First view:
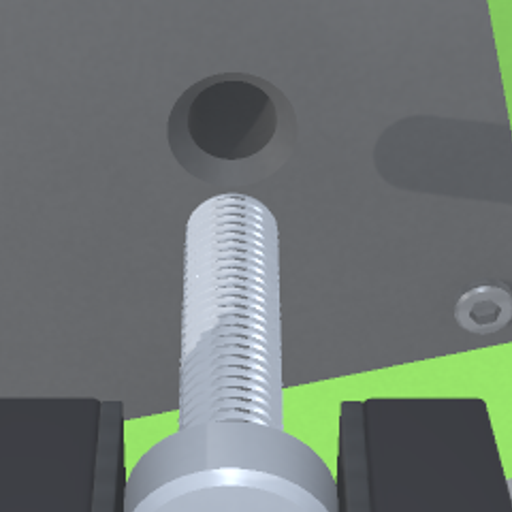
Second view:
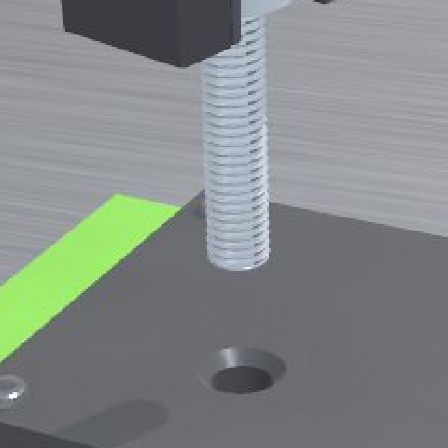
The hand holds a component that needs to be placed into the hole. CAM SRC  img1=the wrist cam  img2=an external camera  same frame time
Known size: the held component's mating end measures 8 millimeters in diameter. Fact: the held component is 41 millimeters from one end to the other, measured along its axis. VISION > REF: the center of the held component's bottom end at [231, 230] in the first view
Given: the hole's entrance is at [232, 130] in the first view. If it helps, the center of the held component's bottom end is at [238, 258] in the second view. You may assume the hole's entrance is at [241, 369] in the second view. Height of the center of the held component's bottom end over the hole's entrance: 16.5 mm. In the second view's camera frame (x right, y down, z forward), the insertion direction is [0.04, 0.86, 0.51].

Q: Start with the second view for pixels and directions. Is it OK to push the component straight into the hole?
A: Yes. It's lined up and straight, so push it straight in.
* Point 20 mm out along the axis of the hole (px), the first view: [231, 254]
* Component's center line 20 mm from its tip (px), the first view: [230, 374]
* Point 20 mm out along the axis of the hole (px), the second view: [237, 233]
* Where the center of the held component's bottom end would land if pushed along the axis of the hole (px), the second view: [241, 370]
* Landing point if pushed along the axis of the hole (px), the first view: [232, 130]
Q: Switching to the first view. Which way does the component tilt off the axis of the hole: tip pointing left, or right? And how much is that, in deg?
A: 0°
